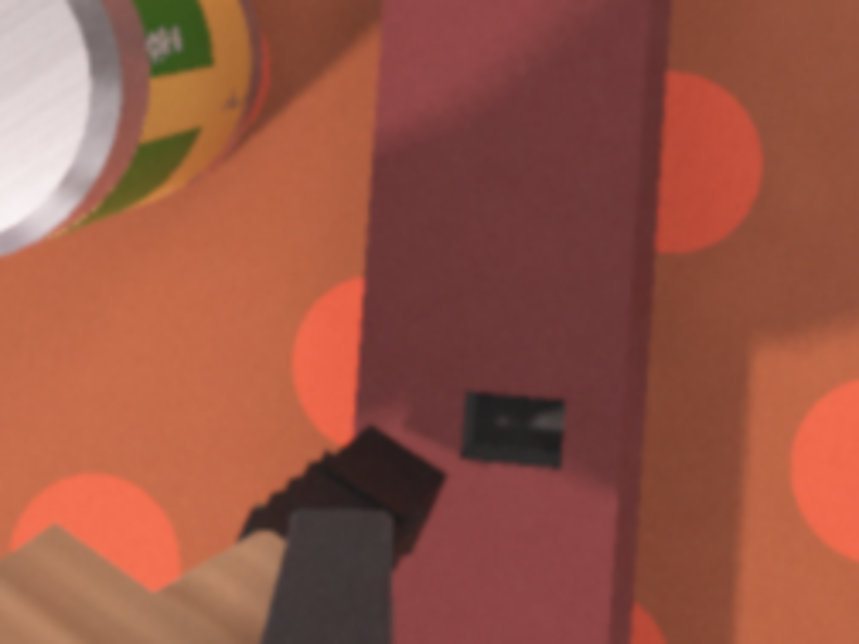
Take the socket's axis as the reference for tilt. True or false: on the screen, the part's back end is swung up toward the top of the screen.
False
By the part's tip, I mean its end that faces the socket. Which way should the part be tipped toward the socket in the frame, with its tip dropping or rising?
dropping
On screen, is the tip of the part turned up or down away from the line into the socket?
up
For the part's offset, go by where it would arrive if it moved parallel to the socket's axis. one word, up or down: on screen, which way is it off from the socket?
down
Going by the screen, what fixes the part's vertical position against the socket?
Bring it higher
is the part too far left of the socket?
yes
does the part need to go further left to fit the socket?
no
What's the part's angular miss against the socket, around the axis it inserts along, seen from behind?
23 degrees clockwise
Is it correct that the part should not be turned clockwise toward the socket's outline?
Yes
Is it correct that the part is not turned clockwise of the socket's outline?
No
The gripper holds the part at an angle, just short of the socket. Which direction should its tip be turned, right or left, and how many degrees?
Left, 14 degrees
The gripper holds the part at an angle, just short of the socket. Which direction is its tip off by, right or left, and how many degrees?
Right, 14 degrees
